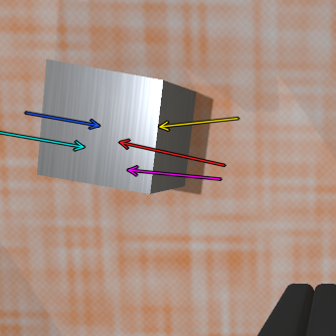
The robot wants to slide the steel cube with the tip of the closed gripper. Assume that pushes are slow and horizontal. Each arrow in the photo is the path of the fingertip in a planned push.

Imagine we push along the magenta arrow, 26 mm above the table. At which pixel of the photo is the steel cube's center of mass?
[123, 129]

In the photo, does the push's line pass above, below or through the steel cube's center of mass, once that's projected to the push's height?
Below it

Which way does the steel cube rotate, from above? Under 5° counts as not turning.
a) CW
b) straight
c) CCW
a
